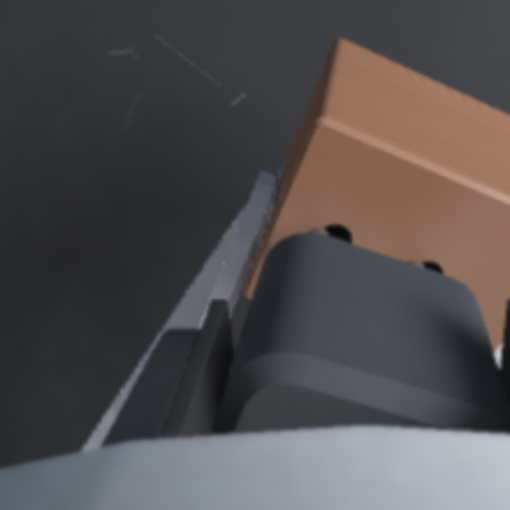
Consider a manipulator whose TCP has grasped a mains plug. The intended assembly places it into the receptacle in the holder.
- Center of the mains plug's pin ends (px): [365, 253]
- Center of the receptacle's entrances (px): [382, 257]
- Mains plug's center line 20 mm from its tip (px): [366, 307]
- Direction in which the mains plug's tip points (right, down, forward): [-0.01, -0.44, 0.90]
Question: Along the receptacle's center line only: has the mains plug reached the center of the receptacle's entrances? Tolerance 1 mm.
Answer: Yes
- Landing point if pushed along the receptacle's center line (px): [365, 250]
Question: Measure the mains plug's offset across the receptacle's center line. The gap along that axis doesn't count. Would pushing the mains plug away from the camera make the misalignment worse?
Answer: No
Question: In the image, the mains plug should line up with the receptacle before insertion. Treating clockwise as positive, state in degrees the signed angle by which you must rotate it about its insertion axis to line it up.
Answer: +3.5°
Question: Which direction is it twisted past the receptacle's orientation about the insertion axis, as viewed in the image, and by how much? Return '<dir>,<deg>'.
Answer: counterclockwise,3.5
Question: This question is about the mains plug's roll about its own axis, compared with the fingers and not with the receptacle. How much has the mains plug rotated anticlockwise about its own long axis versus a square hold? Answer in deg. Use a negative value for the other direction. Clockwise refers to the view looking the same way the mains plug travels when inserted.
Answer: -20.7
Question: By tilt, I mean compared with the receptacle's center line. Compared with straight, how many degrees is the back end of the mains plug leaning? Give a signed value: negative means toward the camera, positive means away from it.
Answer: -4.6°
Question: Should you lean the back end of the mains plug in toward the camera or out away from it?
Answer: away
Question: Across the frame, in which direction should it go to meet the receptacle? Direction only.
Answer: right
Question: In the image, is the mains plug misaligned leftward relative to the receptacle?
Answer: Yes
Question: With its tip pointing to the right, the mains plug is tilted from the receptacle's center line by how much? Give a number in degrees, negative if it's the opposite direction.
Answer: -1.3
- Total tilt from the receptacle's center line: 4.8°
